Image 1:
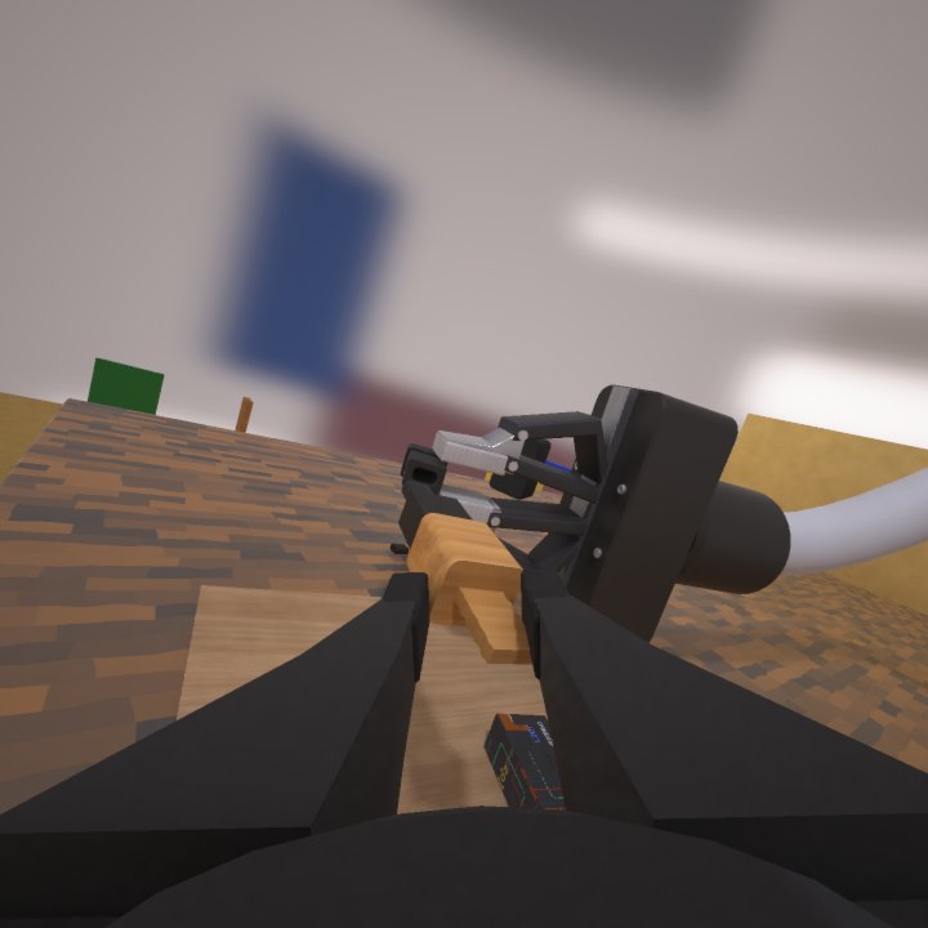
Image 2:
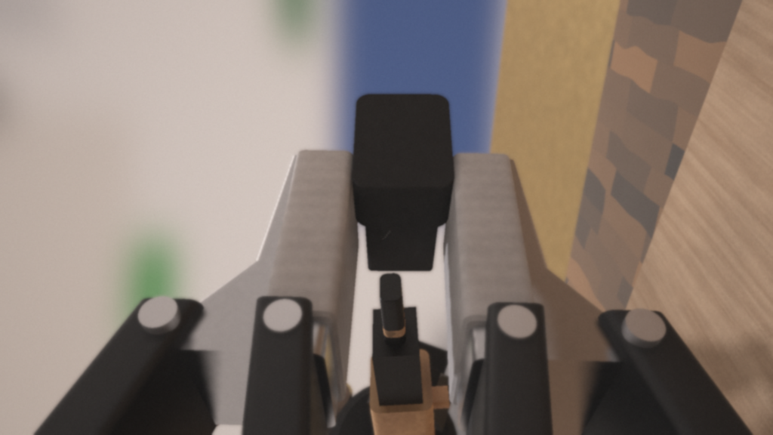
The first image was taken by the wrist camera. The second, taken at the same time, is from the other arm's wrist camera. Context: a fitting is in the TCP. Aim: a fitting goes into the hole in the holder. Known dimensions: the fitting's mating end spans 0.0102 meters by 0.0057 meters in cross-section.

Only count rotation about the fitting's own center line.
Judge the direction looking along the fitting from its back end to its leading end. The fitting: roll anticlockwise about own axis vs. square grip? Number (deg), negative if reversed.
-24.0
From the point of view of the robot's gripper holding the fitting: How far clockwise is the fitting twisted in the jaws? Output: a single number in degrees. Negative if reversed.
24.0
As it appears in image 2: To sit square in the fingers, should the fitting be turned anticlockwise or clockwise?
clockwise
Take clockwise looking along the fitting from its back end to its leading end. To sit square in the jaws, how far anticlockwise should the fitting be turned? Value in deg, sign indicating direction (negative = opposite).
24.0
